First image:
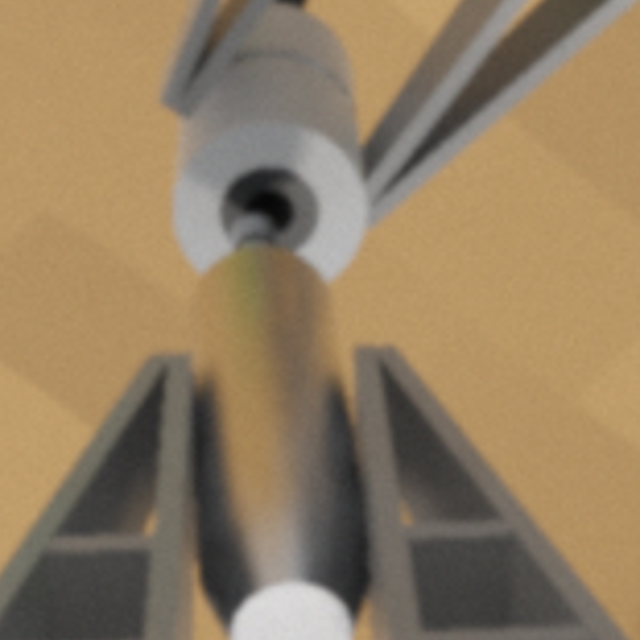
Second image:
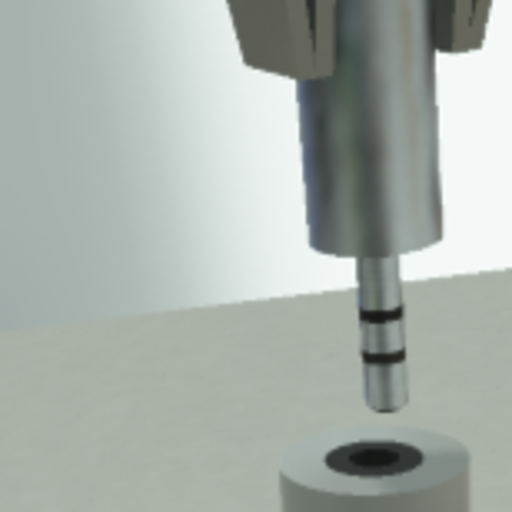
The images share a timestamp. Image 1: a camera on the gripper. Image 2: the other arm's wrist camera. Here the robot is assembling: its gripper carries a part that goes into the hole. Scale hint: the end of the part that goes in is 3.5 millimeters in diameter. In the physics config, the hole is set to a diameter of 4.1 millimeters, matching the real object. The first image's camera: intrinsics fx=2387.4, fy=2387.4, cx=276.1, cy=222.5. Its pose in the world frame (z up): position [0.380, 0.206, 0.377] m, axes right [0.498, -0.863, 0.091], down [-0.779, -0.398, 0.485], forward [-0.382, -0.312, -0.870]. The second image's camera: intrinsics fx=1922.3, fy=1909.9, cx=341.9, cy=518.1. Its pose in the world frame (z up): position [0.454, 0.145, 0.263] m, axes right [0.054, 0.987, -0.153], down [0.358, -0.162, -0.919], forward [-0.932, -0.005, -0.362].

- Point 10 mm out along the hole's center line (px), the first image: (270, 266)
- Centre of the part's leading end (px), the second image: (387, 407)
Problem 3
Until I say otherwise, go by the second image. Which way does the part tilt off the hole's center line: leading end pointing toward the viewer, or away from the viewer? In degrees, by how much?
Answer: Away, 1 degree
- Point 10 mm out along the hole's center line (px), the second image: (370, 340)
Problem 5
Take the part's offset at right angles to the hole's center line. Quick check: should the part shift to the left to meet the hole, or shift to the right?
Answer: It should shift to the left.
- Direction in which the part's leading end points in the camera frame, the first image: [-0.05, -0.41, 0.91]
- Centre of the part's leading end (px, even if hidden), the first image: (253, 231)
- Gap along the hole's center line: 4.2 mm
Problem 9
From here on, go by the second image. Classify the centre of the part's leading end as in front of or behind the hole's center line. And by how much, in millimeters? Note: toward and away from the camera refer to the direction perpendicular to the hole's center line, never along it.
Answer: Behind, 0.5 mm
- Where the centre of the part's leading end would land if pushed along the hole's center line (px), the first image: (253, 210)
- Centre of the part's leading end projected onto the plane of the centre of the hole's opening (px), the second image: (388, 455)
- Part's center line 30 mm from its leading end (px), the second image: (362, 28)
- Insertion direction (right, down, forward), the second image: [0.04, 0.92, 0.39]
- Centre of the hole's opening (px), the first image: (269, 212)
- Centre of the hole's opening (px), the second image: (374, 458)
